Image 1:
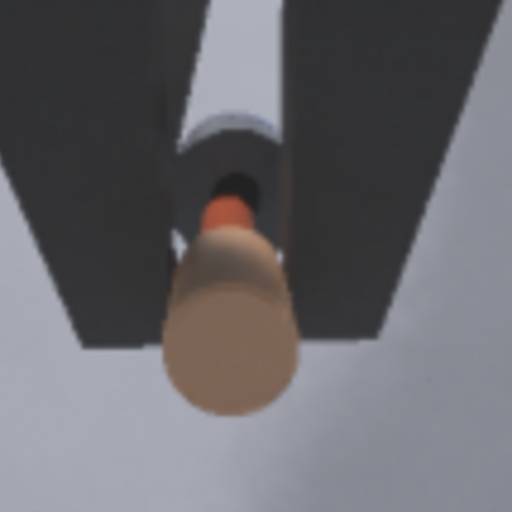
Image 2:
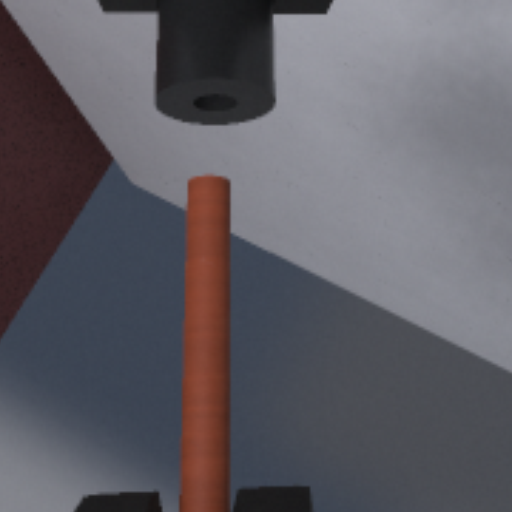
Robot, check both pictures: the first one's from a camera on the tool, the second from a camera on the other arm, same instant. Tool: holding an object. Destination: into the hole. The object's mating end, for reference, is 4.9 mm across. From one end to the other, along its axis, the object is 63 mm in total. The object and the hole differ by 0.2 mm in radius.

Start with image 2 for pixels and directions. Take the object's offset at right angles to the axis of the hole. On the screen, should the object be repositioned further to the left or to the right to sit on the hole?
It should be repositioned further to the right.
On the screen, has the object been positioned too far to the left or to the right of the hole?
It has been positioned too far to the left.
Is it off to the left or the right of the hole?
left
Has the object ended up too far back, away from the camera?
Yes
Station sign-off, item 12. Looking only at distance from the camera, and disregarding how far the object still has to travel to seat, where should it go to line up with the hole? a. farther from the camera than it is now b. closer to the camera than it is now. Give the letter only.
b
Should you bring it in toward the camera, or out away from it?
In toward the camera
